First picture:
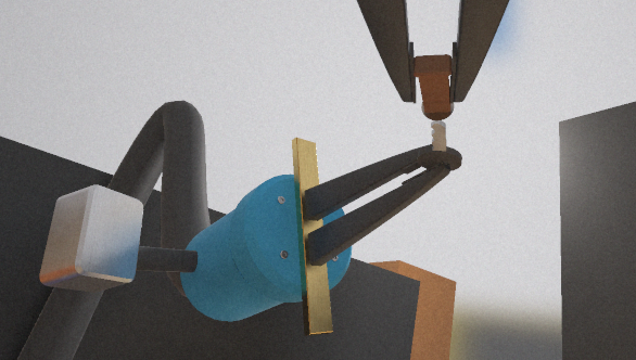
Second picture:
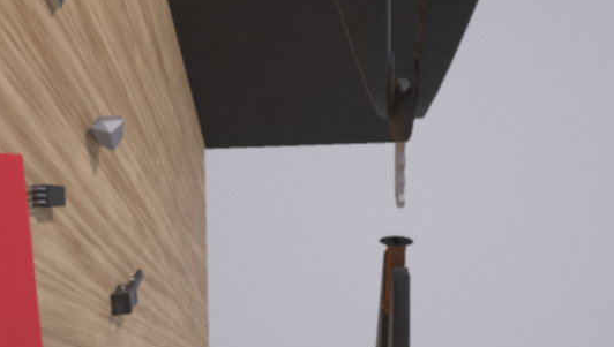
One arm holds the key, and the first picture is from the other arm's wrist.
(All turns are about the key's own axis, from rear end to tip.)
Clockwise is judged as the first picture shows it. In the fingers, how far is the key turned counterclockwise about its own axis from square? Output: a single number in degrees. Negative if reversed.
-16

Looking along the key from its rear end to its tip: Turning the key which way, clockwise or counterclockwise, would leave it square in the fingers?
Clockwise

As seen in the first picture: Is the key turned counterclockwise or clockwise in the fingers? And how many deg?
Clockwise, 16°
